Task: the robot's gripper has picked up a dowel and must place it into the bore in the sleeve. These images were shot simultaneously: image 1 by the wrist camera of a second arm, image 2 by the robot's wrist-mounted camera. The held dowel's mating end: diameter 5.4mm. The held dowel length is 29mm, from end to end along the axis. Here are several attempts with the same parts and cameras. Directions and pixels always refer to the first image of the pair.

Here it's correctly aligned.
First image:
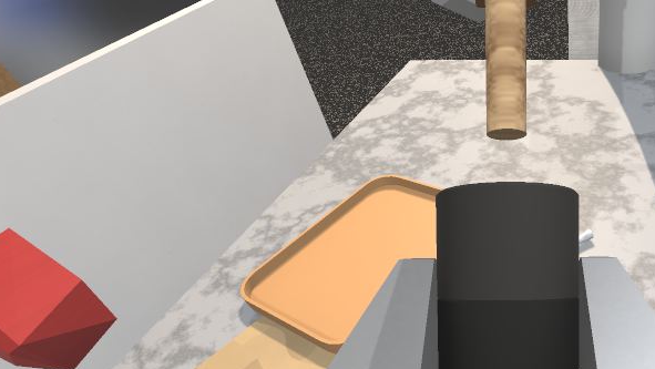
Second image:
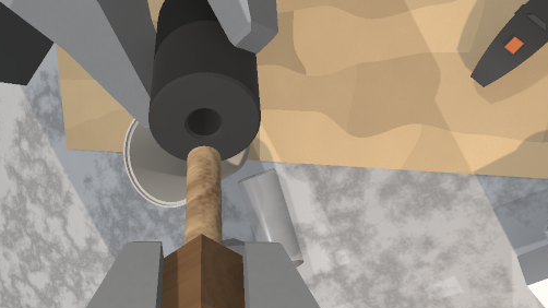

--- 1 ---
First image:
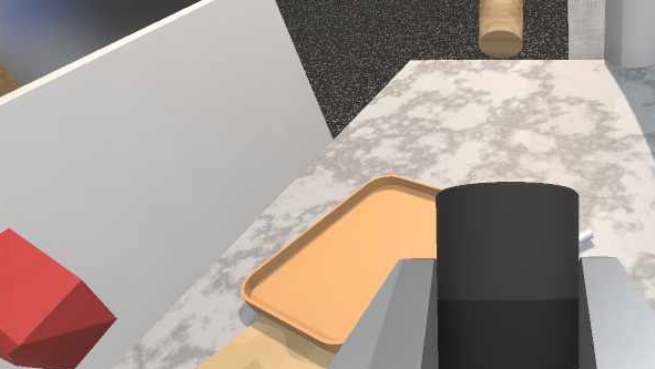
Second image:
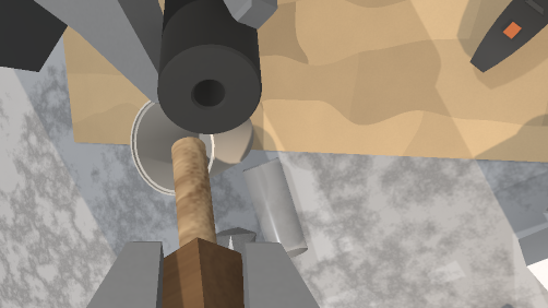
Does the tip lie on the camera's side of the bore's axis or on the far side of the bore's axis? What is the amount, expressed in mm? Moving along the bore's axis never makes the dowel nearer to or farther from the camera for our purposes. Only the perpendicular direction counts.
Camera's side, 5 mm
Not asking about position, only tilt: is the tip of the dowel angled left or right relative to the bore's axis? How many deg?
Left, 1°
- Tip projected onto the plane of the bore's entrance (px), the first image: [502, 188]
